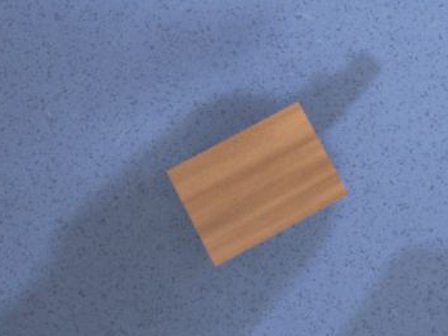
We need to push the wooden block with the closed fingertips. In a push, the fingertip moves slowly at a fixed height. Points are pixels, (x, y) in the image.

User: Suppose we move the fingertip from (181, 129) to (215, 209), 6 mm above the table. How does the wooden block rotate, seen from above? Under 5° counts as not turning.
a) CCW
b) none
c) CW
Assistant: a
